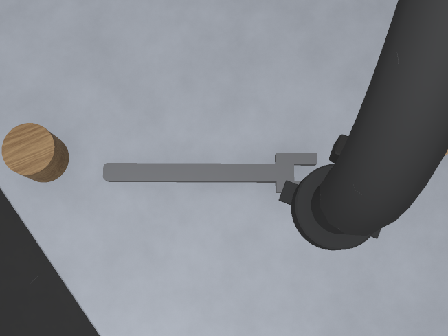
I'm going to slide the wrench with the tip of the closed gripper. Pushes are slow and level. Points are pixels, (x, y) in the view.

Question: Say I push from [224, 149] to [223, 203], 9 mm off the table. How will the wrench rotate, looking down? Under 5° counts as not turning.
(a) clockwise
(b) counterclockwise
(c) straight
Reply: a
